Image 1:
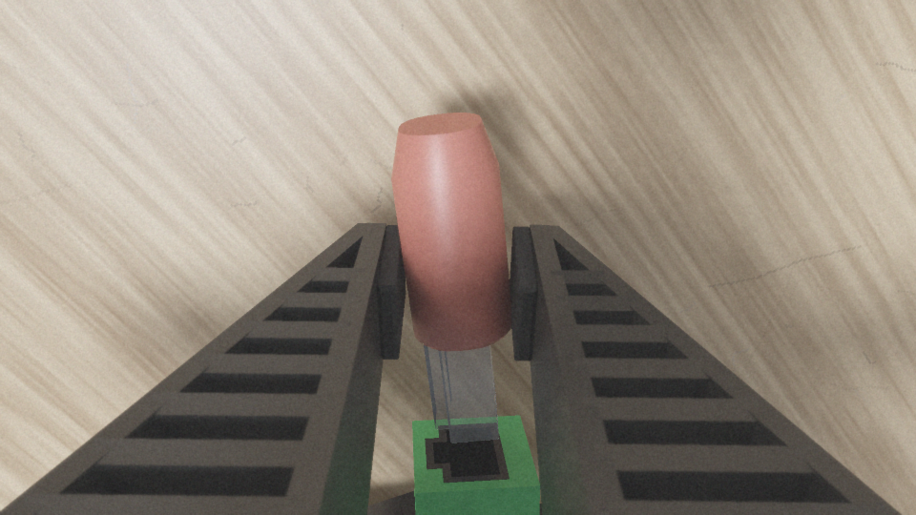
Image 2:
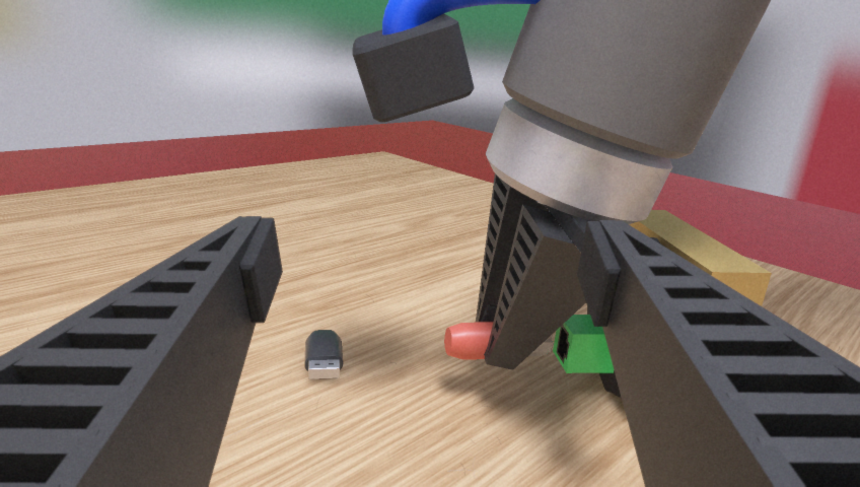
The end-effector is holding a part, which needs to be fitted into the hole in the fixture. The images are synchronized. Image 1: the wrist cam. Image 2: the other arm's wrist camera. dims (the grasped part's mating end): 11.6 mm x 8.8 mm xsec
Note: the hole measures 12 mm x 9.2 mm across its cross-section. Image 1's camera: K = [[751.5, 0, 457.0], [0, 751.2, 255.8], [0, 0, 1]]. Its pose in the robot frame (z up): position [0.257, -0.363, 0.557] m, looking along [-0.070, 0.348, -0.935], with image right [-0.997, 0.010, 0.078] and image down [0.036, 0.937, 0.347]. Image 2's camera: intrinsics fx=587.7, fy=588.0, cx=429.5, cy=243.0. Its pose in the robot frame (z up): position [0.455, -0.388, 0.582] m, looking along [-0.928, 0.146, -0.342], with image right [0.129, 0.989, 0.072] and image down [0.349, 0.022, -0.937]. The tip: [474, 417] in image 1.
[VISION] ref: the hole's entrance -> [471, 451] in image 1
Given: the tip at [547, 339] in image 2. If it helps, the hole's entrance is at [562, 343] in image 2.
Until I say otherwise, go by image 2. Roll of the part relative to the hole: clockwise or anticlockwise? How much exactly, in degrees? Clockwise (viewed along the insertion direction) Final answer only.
clockwise, 5°
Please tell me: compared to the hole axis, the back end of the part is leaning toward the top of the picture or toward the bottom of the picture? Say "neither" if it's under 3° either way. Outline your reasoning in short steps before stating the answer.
Tip at [547, 339]
30 mm back along its center line: [478, 340]
If it were straight, that would be at [476, 339]
The difference has a component of 1.1 px toward the bottom of the picture
At about 2.49 px/mm, that's 1.1 / 2.49 = 0.4 mm
Its back end leans asin(0.4 / 30) = 1° that way, so its tip points toward the top of the picture
=> neither
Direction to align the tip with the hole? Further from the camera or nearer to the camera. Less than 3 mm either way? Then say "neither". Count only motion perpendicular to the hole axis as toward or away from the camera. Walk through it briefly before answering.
Image 2: tip at [547, 339], hole at [562, 343]
Image 1: tip at [474, 417], hole at [471, 451]
Let g be the gap along the axis, d the offset away from image 2's camera, and s the offset downward in image 2
s ≈ -1.5 mm
In image 2 it looks 6.2 mm out along the axis: 0.93 g + 0.36 d = 6.2
In image 1 it looks 0.4 mm across the axis (right is positive): 0.82 d - 0.58 s = 0.4
Solving: g = 6.9 mm, d = -0.6 mm
=> neither
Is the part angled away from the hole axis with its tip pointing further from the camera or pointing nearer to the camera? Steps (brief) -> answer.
If it were straight, the part would be seen about 70° from end-on
It's seen about 64° from end-on
Its back end leans 70 - 64 = 6° nearer to the camera, so its tip points further from the camera
=> further
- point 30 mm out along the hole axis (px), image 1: [471, 263]
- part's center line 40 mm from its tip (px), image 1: [442, 147]
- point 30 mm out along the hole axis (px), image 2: [492, 343]
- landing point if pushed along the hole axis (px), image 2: [562, 339]
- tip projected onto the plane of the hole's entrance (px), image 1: [474, 457]
